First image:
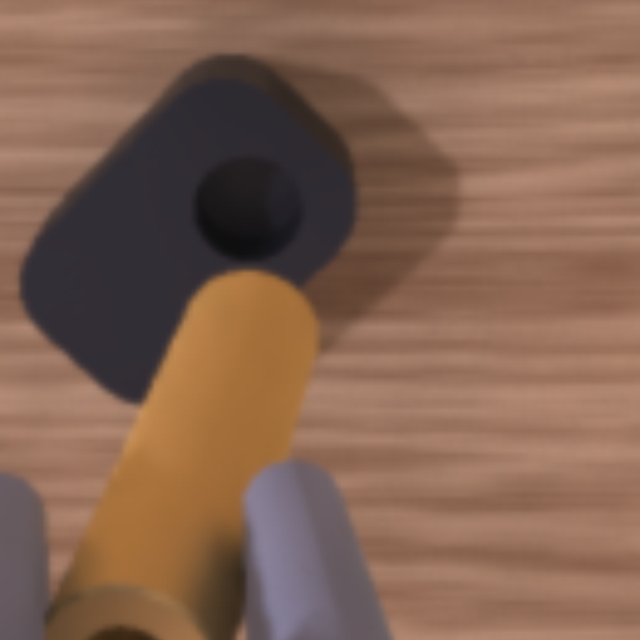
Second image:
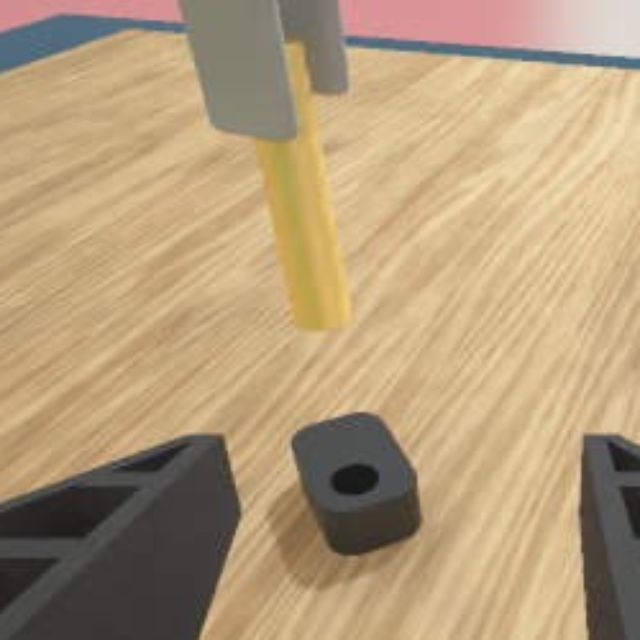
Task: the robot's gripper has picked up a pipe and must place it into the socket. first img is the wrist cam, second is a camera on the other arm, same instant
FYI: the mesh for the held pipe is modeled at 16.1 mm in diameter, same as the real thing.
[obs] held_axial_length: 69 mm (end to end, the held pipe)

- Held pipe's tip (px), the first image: (251, 334)
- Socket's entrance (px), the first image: (247, 209)
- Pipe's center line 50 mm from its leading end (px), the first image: (170, 551)
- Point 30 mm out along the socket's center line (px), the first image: (239, 267)
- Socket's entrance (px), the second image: (354, 479)
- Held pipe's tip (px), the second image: (323, 320)
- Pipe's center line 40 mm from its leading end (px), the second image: (293, 171)
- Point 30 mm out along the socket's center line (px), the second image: (340, 407)
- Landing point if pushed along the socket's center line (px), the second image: (355, 485)
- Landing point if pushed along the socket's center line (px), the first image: (265, 198)
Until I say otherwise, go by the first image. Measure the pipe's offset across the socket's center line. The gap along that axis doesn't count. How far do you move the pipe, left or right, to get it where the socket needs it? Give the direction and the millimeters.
2.5 mm left
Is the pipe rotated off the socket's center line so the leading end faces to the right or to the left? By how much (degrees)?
Right, 6°
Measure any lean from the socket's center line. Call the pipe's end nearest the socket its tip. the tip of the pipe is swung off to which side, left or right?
right
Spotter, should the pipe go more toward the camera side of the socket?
No
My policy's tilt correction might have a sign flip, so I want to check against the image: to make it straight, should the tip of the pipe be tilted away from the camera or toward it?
The tip should be tilted away from the camera.
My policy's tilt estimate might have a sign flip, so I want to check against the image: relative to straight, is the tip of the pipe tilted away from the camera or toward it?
The tip is tilted toward the camera.
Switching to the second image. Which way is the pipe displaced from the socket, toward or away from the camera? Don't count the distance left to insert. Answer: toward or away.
toward
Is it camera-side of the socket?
Yes.
